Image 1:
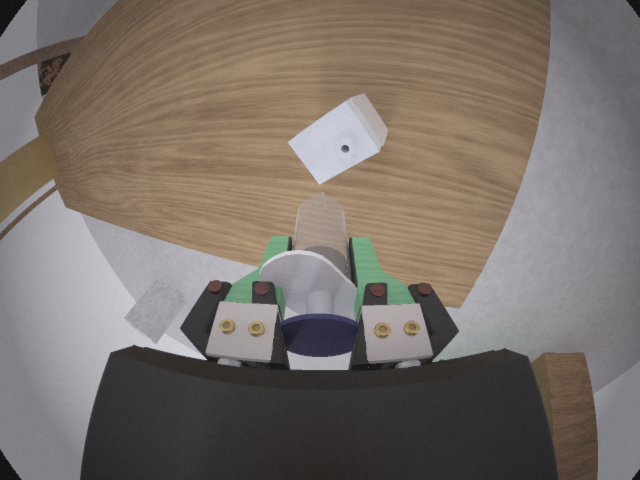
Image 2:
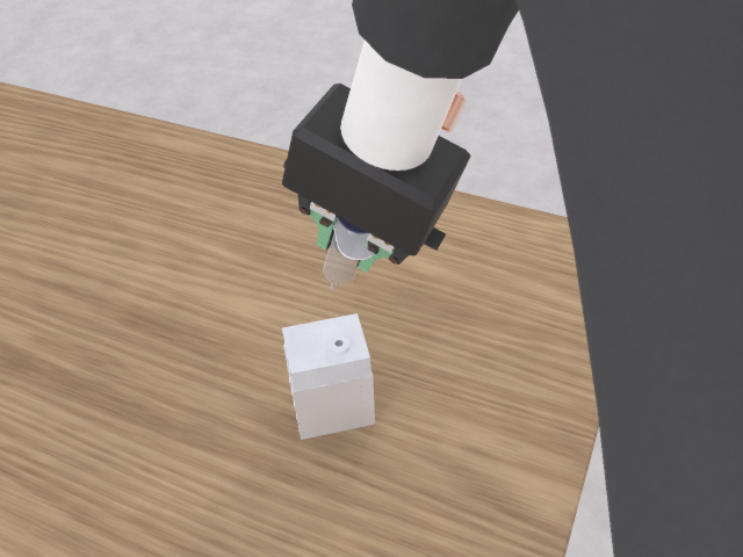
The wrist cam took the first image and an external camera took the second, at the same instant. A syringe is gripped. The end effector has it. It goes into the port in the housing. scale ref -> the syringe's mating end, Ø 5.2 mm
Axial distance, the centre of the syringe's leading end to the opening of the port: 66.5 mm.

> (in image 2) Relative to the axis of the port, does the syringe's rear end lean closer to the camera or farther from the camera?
closer

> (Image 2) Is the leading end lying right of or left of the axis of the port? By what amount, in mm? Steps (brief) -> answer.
Leading end at (333, 288), port at (339, 343)
Gap along the axis ≈ 66.5 mm
Pushed straight in, it lands at (339, 349)
Its miss has a component of 0.7 px left
Scale that way ≈ 1.34 px/mm
Offset = 0.7 / 1.34 = 0.5 mm
Answer: left, 0.5 mm

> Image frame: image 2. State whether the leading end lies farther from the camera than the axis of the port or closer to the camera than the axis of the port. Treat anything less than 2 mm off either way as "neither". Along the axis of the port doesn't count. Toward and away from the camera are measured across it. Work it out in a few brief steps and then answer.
Image 2: leading end at (333, 288), port at (339, 343)
Image 1: leading end at (321, 194), port at (345, 148)
Let g be the gap along the axis, d the offset away from image 2's camera, and s the offset to the right in image 2
s ≈ -0.6 mm
In image 2 it looks 37.8 mm out along the axis: 0.64 g + 0.77 d = 37.8
In image 1 it looks 5.3 mm across the axis (right is positive): -0.9 d + 0.44 s = 5.3
Solving: g = 66.5 mm, d = -6.2 mm
Answer: closer

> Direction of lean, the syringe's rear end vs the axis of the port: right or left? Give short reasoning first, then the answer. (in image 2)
Leading end at (333, 288)
50 mm back along its center line: (348, 245)
If it were straight, that would be at (328, 234)
The difference has a component of 19.1 px right
At about 1.57 px/mm, that's 19.1 / 1.57 = 12.2 mm
Its rear end leans asin(12.2 / 50) = 14° that way, so its leading end points left
Answer: right
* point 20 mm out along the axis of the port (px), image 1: (338, 156)
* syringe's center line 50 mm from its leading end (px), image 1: (320, 264)
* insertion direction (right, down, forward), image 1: [0.29, -0.61, 0.74]
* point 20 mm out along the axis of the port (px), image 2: (337, 325)
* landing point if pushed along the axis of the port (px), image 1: (348, 156)
